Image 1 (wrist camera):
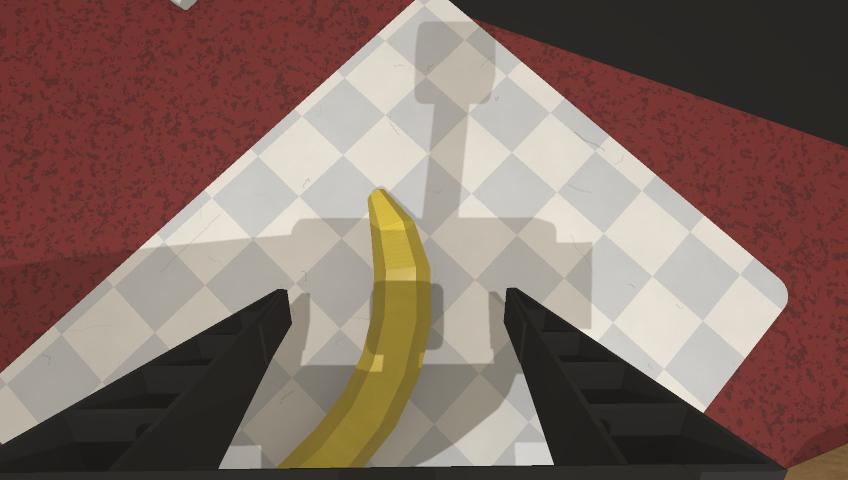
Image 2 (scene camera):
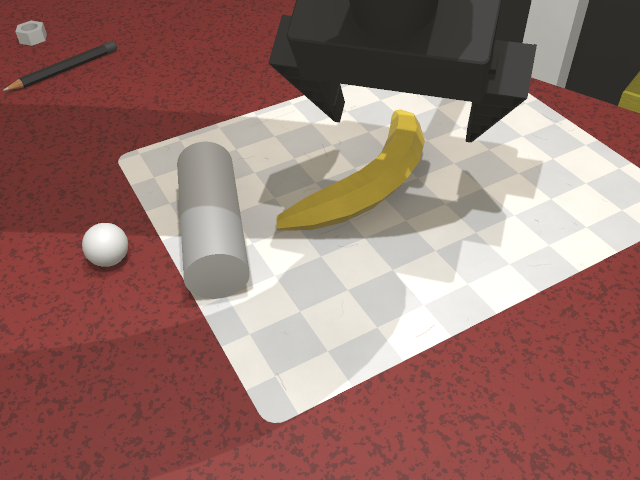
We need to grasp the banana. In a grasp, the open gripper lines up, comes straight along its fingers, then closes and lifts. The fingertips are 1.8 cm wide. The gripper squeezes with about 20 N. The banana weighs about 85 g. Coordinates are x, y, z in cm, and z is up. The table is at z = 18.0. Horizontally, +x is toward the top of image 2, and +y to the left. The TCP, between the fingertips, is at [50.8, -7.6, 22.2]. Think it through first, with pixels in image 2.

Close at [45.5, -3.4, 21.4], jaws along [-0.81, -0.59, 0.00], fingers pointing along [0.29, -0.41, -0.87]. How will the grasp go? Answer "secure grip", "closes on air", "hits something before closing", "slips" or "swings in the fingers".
Open fingertips: [311, 142] and [394, 211]
Their height above the table: 3.4 cm
Way in: clear.
Between the pads: nothing. They close 0.5 cm short of it.
Answer: closes on air
